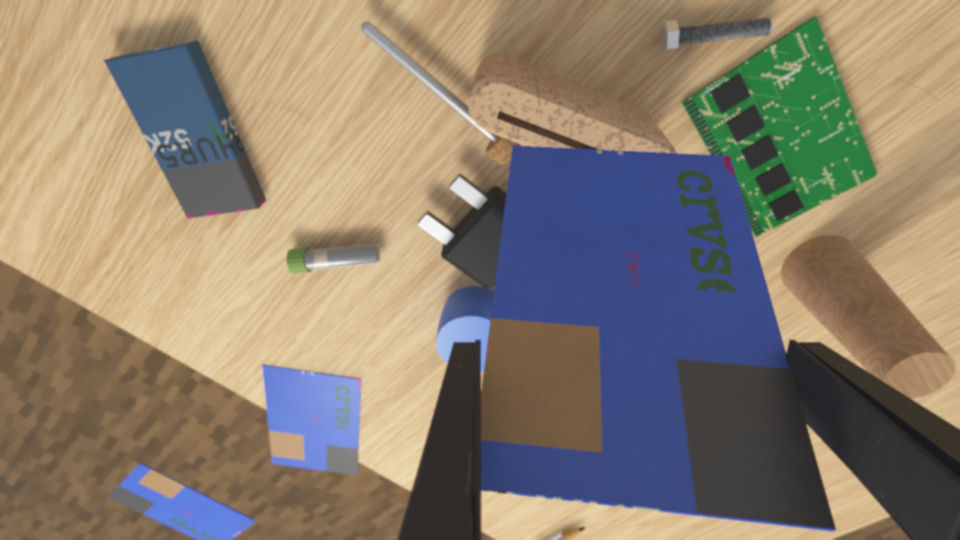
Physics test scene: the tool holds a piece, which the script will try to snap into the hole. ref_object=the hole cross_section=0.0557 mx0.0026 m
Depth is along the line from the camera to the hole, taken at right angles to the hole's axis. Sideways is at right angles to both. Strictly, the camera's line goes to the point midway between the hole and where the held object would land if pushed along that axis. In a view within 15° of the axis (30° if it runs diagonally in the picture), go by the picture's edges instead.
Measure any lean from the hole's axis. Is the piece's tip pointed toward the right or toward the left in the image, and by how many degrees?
Toward the right, 11°
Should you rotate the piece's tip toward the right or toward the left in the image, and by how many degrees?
Toward the left, 11°
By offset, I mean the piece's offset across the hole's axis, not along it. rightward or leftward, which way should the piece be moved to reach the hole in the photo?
leftward
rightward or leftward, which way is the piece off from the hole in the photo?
rightward
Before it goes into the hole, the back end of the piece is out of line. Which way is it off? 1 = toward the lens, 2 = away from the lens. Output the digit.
2
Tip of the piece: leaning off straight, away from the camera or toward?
Toward
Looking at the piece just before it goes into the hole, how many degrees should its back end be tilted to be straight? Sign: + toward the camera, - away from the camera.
+14°
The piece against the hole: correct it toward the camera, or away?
away
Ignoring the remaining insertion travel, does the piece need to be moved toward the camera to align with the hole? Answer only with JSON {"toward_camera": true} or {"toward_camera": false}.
{"toward_camera": false}
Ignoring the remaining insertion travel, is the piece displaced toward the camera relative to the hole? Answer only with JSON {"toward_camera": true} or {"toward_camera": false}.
{"toward_camera": true}
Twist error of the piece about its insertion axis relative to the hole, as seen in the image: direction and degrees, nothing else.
counterclockwise 20°
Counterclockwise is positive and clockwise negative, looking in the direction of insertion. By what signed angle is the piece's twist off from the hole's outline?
+20°
